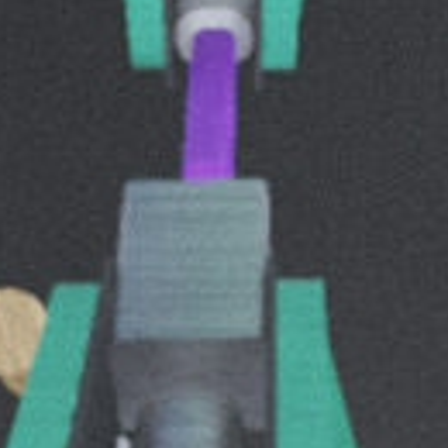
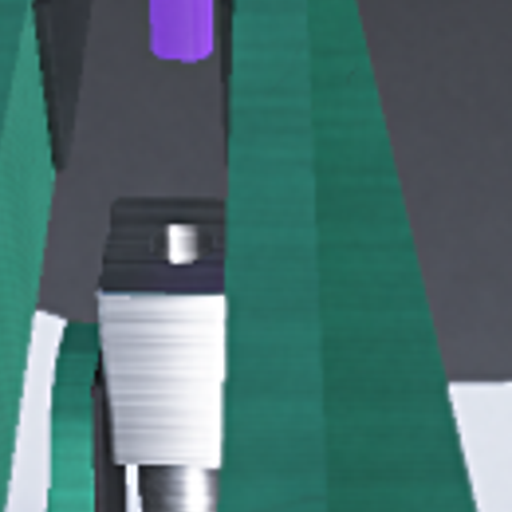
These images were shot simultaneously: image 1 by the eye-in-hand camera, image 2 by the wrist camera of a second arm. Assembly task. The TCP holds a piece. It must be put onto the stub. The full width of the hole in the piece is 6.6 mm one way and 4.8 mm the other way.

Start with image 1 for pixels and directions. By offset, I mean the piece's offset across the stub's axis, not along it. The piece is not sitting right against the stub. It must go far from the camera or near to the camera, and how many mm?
Far from the camera, by 7.5 mm.
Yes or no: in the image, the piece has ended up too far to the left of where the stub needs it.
Yes
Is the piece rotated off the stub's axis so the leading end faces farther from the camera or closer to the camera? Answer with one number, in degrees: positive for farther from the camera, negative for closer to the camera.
0
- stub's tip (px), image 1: [207, 173]
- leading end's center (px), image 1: [199, 226]
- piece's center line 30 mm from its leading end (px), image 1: [189, 432]
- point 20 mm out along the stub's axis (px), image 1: [203, 285]
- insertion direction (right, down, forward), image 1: [-0.02, -0.75, 0.66]
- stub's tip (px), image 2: [182, 46]
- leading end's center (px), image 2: [181, 243]
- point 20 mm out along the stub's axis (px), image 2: [188, 200]
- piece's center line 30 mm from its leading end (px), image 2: [190, 450]
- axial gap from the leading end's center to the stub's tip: 1.85 cm
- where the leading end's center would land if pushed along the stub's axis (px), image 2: [175, 96]
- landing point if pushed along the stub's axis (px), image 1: [204, 124]
